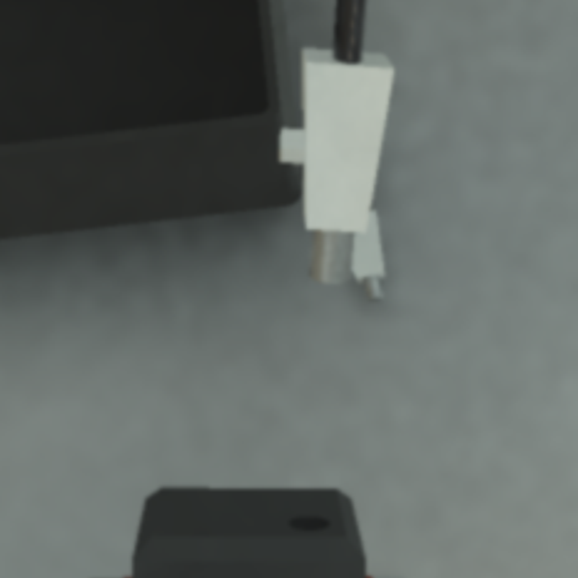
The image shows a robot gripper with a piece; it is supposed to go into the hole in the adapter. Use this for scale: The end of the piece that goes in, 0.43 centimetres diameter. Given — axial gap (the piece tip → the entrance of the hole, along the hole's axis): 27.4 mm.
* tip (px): (329, 278)
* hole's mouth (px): (309, 523)
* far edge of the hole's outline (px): (309, 516)
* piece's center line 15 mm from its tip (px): (341, 131)
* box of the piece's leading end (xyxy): [308, 272, 350, 284]
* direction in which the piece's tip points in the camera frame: [-0.08, 0.92, 0.38]
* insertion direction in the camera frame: [-0.03, 0.96, 0.27]
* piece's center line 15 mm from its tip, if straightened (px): (333, 128)
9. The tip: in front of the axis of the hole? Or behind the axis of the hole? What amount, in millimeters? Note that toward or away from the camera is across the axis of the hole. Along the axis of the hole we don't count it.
2.3 mm in front
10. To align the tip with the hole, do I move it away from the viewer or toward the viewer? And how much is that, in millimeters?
2.3 mm away
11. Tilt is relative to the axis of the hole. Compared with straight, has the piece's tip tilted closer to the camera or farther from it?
Farther from the camera.
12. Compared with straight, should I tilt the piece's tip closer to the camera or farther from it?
Closer to the camera.
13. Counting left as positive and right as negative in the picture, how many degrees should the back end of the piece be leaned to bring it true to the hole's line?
3°
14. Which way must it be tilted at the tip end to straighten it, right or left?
right
